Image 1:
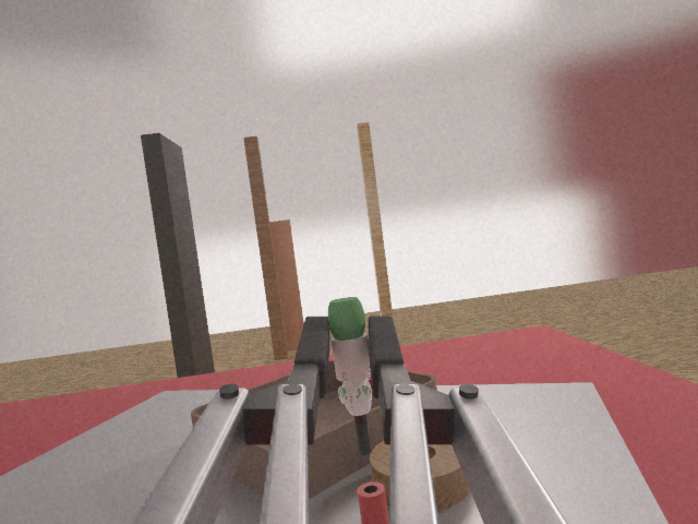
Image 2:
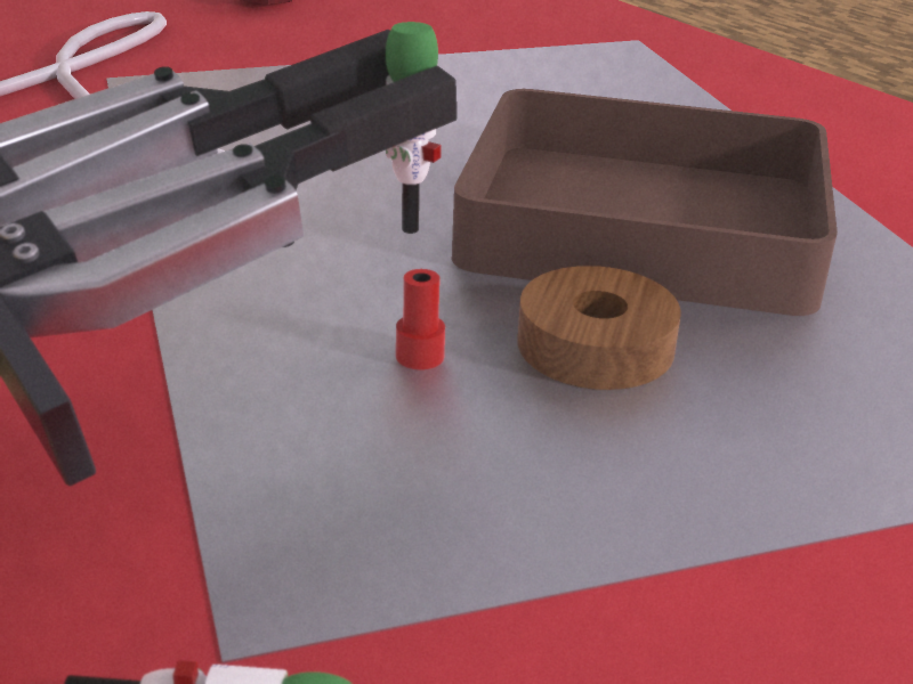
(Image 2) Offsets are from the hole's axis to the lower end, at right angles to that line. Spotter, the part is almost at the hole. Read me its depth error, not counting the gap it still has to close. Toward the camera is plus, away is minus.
+2.2 mm

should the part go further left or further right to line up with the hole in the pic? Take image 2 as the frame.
further right

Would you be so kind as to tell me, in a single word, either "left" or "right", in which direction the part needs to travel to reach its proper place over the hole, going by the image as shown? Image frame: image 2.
right

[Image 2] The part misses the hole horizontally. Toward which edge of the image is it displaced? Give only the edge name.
left
